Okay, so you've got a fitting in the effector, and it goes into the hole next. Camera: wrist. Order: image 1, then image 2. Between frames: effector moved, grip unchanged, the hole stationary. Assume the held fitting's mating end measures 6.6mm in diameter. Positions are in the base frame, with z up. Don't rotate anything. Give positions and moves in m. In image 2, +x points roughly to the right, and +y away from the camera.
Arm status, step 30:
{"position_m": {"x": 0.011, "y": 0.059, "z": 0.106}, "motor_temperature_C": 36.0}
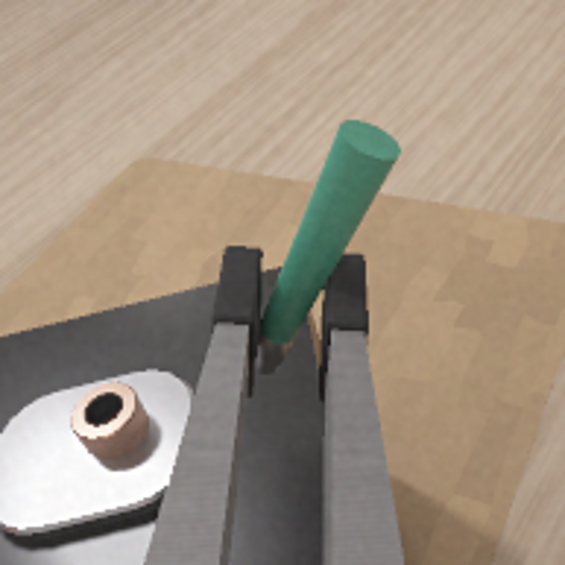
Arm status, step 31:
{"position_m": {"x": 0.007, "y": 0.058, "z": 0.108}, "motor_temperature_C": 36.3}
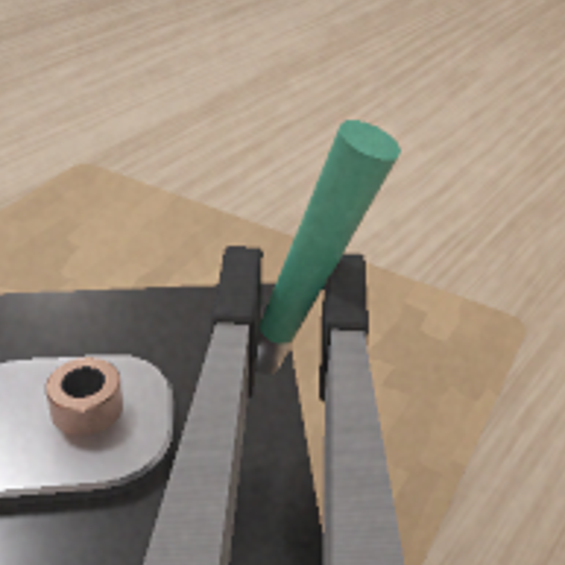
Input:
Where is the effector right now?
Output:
{"x": 0.007, "y": 0.058, "z": 0.108}
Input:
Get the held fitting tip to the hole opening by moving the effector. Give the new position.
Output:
{"x": -0.025, "y": 0.062, "z": 0.102}
